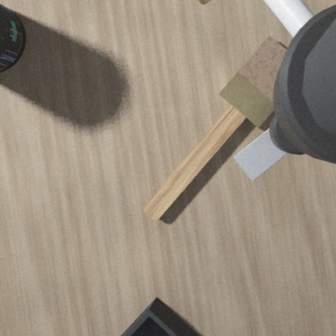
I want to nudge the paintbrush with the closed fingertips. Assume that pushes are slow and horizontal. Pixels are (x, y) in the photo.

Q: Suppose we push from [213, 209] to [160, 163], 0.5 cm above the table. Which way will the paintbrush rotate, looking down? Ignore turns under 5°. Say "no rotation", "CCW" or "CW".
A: CW
